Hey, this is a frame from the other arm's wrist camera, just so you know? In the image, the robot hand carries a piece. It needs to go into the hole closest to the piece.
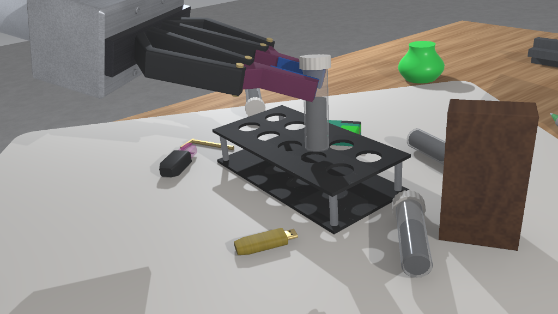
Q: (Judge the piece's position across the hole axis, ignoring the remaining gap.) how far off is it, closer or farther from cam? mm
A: closer, 2.6 mm
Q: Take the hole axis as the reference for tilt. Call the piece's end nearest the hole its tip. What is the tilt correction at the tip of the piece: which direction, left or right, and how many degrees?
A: Right, 2°
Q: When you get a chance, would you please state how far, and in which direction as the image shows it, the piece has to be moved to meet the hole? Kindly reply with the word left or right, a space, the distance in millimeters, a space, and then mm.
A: left 2.7 mm
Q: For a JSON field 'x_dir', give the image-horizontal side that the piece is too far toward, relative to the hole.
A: right
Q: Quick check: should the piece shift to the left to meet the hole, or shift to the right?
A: It should shift to the left.
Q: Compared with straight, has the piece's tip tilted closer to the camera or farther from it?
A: Closer to the camera.
